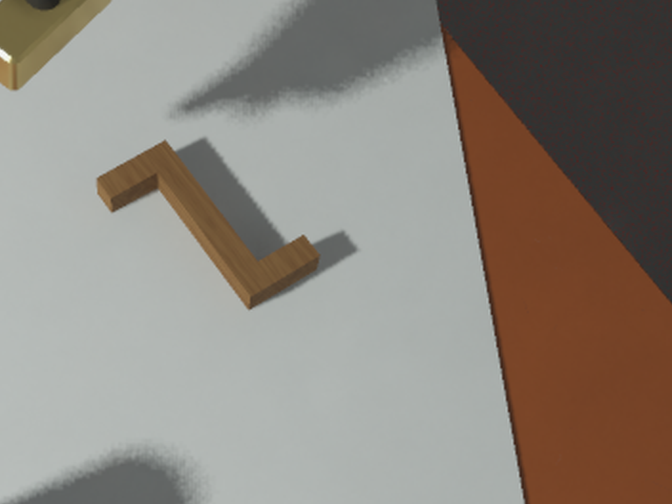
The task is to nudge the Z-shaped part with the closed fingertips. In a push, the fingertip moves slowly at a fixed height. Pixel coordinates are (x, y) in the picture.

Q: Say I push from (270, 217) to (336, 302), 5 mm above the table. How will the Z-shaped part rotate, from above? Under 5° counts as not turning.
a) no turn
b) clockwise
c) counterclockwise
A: b
